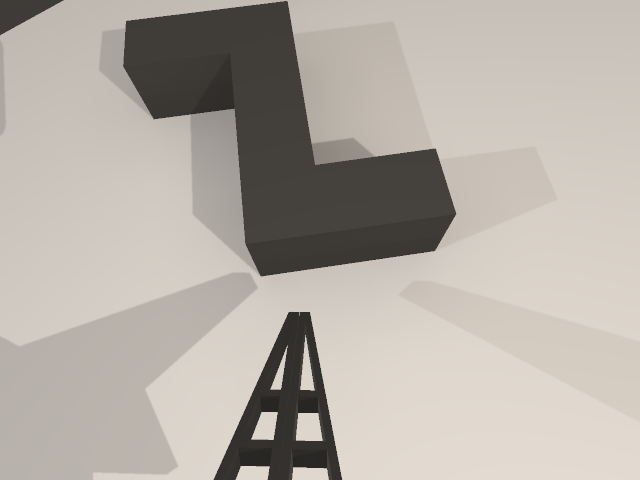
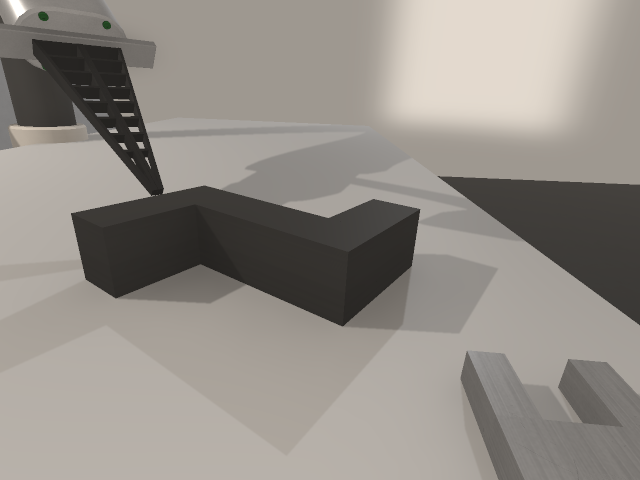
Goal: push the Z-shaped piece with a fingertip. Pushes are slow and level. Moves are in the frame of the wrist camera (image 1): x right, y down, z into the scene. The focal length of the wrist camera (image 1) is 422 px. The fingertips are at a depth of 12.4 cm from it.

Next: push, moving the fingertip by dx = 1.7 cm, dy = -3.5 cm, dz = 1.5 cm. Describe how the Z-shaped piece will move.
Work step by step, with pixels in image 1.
The push goes from [299, 318] to [352, 204].
In image 1, it goes mostly up.
The center of mass is at [274, 131]. Projected to the push's height, it's at [271, 115].
The push's line passes right of the center of mass.
Pushing up, right of the center of mass, turns it counterclockwise.
Answer: It slides, and turns counterclockwise by about 10° (seen from above).
